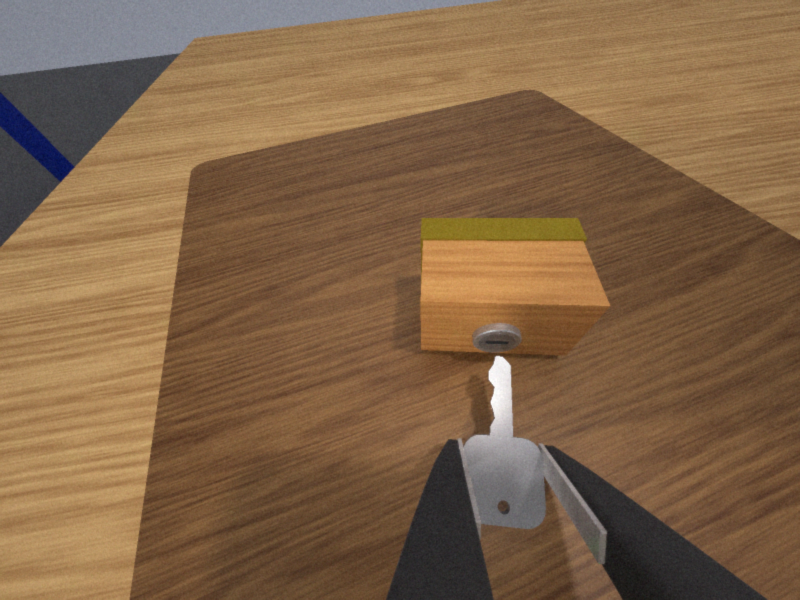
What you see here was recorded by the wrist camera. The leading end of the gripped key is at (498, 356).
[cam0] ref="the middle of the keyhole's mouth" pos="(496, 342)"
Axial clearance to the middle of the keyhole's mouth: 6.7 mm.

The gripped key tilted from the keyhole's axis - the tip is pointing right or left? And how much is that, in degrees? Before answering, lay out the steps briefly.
Tip at (498, 356)
50 mm back along its center line: (502, 509)
If it were straight, that would be at (519, 519)
The difference has a component of 17.1 px left
At about 3.46 px/mm, that's 17.1 / 3.46 = 4.9 mm
Its tail end leans asin(4.9 / 50) = 6° that way, so its tip points right
So: 6° right

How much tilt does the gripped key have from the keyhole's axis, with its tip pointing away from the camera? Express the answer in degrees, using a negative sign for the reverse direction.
-18

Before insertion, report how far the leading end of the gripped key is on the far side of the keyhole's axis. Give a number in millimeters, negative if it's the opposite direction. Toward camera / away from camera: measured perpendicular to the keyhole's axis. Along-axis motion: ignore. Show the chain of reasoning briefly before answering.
Tip at (498, 356), keyhole at (496, 342)
Gap along the axis ≈ 6.7 mm
Pushed straight in, it lands at (496, 341)
Its miss has a component of 1.3 px towards the camera
Scale that way ≈ 1.2 px/mm
Offset = 1.3 / 1.2 = 1.1 mm
So: -1.1
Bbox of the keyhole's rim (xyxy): [484, 340, 508, 344]
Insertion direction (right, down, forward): [0.07, -0.81, 0.58]
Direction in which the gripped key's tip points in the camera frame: [0.07, -0.95, 0.29]
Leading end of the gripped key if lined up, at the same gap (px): (498, 358)
